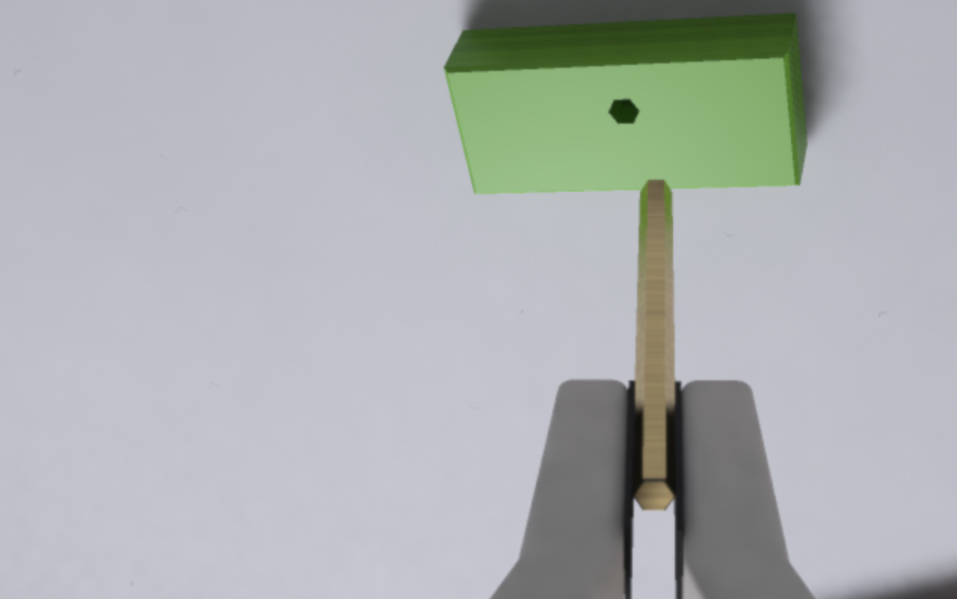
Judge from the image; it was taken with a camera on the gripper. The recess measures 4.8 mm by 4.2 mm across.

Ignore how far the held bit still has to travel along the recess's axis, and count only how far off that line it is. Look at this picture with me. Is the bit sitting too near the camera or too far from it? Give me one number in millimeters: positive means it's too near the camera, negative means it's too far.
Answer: +7 mm
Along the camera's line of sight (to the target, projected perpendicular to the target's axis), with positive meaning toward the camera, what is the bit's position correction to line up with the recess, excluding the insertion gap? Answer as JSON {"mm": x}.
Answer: {"mm": -7}
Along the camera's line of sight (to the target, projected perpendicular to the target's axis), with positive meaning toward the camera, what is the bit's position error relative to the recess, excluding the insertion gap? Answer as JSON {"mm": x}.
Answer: {"mm": 7}
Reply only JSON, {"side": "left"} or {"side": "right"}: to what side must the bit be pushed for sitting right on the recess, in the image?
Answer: {"side": "left"}
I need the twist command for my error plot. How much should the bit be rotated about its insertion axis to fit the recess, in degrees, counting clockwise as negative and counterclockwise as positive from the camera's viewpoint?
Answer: 7°
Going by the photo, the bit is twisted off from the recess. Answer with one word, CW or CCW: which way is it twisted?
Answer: CW
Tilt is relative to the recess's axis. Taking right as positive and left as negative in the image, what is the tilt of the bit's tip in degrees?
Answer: -6°
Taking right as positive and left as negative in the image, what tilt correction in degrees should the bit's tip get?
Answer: 6°
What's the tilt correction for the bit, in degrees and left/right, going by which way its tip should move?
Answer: 6° right
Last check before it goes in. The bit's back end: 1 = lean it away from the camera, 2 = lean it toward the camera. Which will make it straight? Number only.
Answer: 1
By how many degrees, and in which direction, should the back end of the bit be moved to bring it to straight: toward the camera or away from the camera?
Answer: 12°, away from the camera
